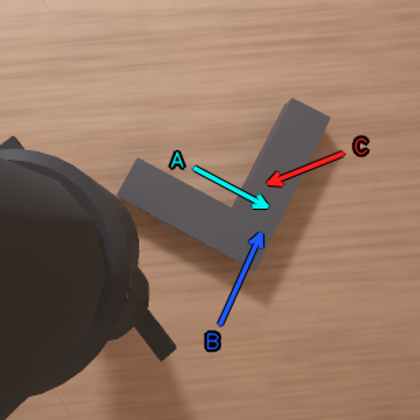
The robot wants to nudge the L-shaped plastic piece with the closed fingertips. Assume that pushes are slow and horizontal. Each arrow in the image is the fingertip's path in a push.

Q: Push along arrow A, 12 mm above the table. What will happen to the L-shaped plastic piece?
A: It slides along with almost no turn.
